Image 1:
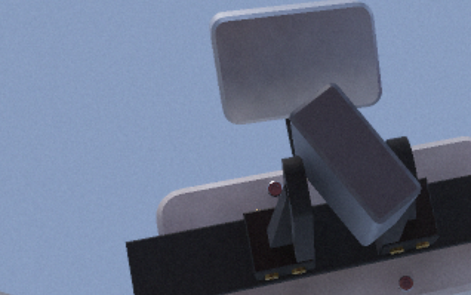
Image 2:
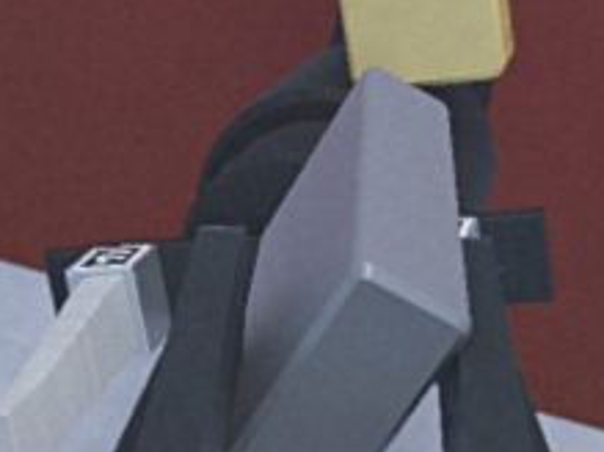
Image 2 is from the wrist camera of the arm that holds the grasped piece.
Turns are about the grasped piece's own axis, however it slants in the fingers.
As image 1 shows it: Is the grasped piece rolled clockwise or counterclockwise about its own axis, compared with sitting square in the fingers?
counterclockwise

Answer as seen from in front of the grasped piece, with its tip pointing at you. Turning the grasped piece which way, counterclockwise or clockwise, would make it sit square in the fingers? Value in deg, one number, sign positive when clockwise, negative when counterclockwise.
+28.0

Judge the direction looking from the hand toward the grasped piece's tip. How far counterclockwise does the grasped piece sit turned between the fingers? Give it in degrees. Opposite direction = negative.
-28.0
